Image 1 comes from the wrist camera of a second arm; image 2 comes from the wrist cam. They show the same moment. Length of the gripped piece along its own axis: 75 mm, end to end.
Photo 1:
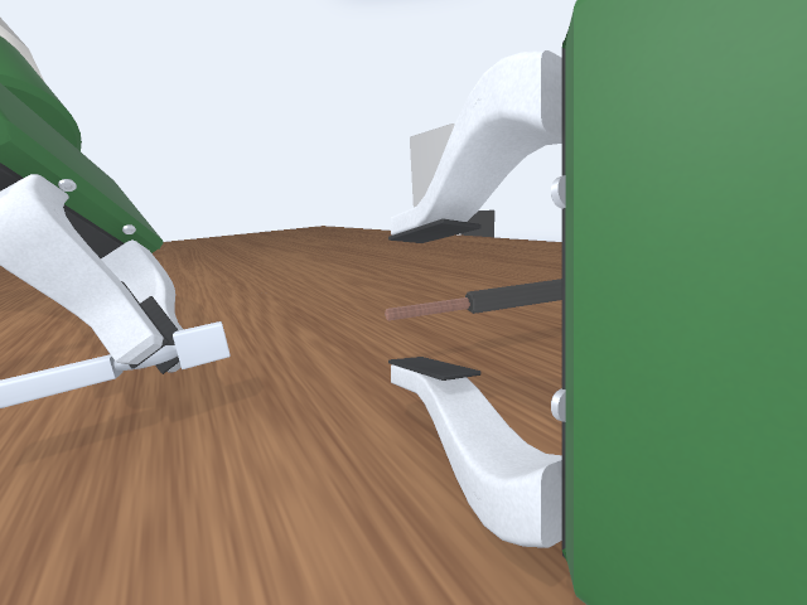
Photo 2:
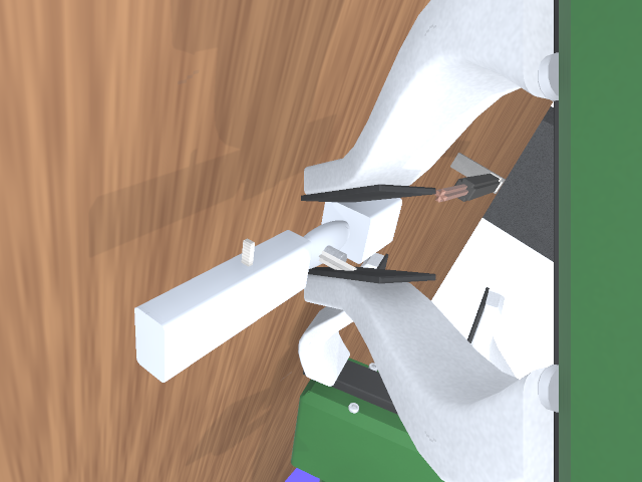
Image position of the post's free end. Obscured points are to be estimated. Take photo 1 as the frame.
(385, 315)
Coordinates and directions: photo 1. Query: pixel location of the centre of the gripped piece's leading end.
(225, 338)
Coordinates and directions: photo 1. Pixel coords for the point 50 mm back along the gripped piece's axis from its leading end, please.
(65, 378)
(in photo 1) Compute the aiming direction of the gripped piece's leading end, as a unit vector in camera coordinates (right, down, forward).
[0.86, -0.22, 0.46]
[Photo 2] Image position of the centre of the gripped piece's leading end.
(376, 211)
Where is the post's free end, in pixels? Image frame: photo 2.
(439, 195)
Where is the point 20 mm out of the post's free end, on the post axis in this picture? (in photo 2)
(425, 199)
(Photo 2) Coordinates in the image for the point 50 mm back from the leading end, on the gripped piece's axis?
(252, 285)
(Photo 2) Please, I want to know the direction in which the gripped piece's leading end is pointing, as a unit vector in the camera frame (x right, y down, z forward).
[0.58, -0.33, 0.74]
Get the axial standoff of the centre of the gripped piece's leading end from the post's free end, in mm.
66.4 mm
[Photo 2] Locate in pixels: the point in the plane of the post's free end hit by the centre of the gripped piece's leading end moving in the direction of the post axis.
(439, 195)
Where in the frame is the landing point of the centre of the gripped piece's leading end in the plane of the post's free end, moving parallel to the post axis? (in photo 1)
(385, 315)
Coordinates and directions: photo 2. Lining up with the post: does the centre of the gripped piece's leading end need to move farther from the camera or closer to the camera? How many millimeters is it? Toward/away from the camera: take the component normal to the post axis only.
0.0 mm
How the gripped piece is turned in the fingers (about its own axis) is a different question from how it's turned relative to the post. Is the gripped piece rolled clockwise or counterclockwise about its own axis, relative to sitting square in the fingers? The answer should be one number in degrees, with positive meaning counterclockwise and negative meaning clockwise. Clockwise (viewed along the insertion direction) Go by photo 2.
-25
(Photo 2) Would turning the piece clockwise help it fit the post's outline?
Yes.
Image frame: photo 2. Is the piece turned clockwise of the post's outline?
No.
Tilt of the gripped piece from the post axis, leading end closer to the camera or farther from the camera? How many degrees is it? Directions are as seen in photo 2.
closer, 12°
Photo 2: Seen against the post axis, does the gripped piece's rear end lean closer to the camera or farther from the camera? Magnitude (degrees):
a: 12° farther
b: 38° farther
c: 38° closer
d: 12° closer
a
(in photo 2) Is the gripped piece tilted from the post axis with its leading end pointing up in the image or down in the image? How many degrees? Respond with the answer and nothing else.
up, 10°
